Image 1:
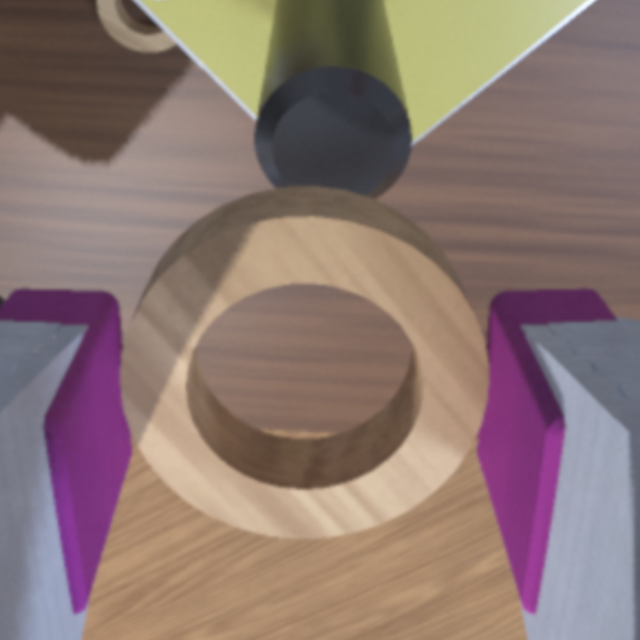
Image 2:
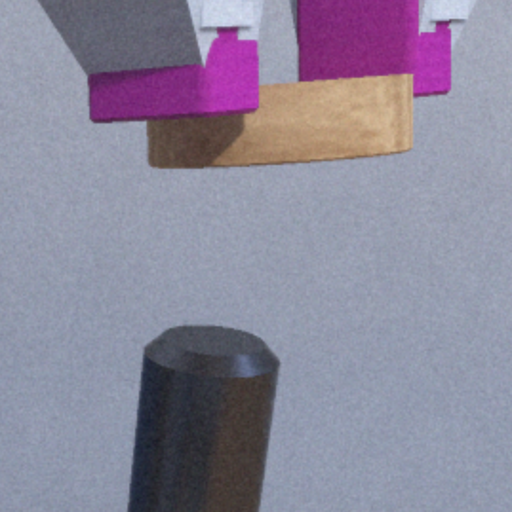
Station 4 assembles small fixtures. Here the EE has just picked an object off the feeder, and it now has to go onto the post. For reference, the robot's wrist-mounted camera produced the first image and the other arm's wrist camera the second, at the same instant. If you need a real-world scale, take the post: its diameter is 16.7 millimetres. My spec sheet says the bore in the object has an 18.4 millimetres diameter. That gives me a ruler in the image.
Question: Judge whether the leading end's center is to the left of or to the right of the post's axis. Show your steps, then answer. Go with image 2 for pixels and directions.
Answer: Leading end at (278, 158), post at (213, 339)
Gap along the axis ≈ 23.6 mm
Pushed straight on, it lands at (251, 359)
Its miss has a component of 40.0 px right
Scale that way ≈ 8.46 px/mm
Offset = 40.0 / 8.46 = 4.7 mm
So: Right

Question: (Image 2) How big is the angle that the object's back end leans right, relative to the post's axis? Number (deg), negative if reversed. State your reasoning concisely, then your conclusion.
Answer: Leading end at (278, 158)
10 mm back along its center line: (276, 65)
If it were straight, that would be at (290, 66)
The difference has a component of 13.5 px left
At about 9.32 px/mm, that's 13.5 / 9.32 = 1.4 mm
Its back end leans asin(1.4 / 10) = 8° that way, so its leading end points right
So: -8

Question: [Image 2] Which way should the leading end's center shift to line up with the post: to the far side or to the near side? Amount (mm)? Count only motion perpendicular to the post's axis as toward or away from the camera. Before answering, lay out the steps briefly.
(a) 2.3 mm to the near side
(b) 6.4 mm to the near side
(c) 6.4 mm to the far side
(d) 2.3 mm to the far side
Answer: Image 2: leading end at (278, 158), post at (213, 339)
Image 1: leading end at (304, 347), post at (333, 149)
Let g be the gap along the axis, d the offset away from image 2's camera, and s the offset to the right in image 2
s ≈ 4.7 mm
In image 2 it looks 20.8 mm out along the axis: 0.96 g + 0.29 d = 20.8
In image 1 it looks -2.8 mm across the axis (right is positive): 0.84 d + 0.54 s = -2.8
Solving: g = 23.6 mm, d = -6.4 mm
So: c

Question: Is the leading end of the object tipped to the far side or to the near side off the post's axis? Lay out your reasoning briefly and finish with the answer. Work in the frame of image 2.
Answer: If it were straight, the object would be seen about 80° from end-on
It's seen about 87° from end-on
Its back end leans 87 - 80 = 7° to the far side, so its leading end points to the near side
So: Near side
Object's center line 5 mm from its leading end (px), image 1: (304, 374)
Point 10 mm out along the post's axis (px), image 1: (334, 194)
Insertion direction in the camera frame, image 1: [0.02, -0.43, 0.90]
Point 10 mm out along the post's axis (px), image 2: (223, 260)
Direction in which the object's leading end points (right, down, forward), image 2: [0.07, 0.96, 0.25]
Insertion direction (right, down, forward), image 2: [-0.04, 0.92, 0.40]
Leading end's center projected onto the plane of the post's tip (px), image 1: (308, 212)
